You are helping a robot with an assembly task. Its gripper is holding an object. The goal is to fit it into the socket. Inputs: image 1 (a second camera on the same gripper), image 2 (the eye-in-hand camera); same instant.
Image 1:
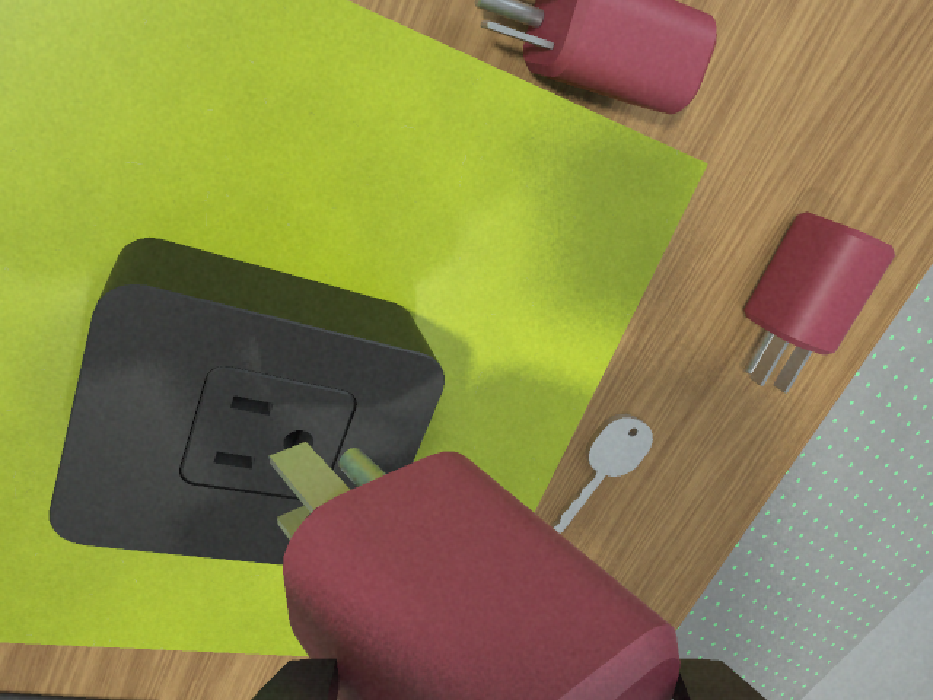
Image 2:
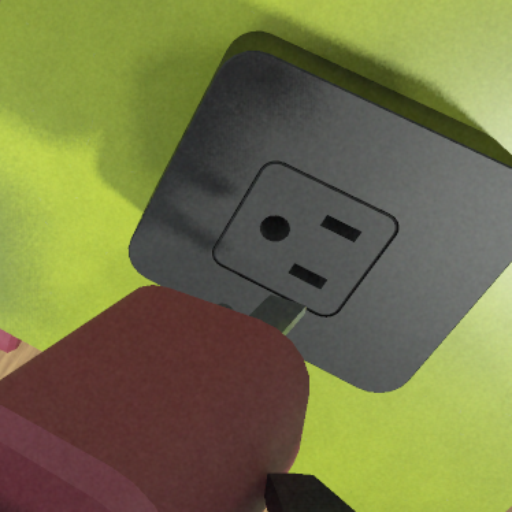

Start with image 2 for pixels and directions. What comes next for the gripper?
Tilt the object's rear end 20° right and 6° to the far side, pivoting on its tip. Twist it 22° clockwise, as seen from its rear end. Shift the object 9 mm right and 6 mm to the near side. Then push it straight in.
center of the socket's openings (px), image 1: (269, 437)
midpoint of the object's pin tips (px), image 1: (318, 470)
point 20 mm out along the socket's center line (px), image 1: (275, 499)
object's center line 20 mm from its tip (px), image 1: (382, 541)
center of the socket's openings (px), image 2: (300, 241)
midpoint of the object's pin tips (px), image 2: (255, 324)
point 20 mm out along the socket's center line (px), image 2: (304, 288)
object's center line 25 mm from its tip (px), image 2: (191, 389)
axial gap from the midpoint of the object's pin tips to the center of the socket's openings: 23 mm
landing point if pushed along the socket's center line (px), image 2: (258, 265)
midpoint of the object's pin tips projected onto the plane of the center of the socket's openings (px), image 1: (305, 402)
